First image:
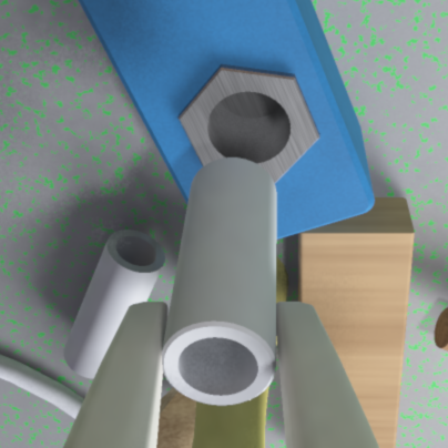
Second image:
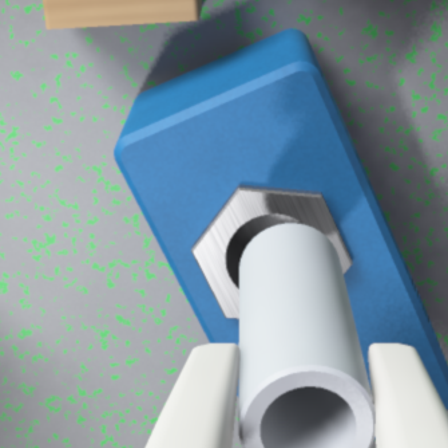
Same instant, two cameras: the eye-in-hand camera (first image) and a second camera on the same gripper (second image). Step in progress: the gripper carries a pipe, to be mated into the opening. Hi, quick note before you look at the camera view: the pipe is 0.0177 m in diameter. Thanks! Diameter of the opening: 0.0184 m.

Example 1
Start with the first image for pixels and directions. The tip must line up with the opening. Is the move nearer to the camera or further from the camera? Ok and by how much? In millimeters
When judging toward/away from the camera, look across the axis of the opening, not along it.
5.7 mm nearer
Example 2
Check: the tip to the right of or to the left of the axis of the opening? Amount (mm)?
2.2 mm left
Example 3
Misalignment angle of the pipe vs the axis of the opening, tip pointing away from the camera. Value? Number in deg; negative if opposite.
0
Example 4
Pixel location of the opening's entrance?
(248, 128)
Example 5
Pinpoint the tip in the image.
(233, 194)
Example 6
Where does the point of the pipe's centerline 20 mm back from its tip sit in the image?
(227, 256)
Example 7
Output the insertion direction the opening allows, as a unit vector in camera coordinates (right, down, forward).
[0.06, -0.48, 0.87]
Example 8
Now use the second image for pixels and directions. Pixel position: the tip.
(290, 270)
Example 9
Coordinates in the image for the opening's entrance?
(272, 258)
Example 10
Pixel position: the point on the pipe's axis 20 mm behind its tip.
(296, 326)
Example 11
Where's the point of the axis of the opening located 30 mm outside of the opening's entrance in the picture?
(278, 336)
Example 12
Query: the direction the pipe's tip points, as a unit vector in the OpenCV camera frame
[-0.06, -0.28, 0.96]
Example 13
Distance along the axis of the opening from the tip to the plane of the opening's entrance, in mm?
17.4 mm
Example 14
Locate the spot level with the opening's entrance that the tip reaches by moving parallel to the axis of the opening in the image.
(285, 231)
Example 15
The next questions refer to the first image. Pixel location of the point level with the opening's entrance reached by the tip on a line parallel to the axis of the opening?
(237, 150)
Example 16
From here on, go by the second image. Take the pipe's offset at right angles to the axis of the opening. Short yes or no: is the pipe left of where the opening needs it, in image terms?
No
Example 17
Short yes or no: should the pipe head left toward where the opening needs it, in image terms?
Yes
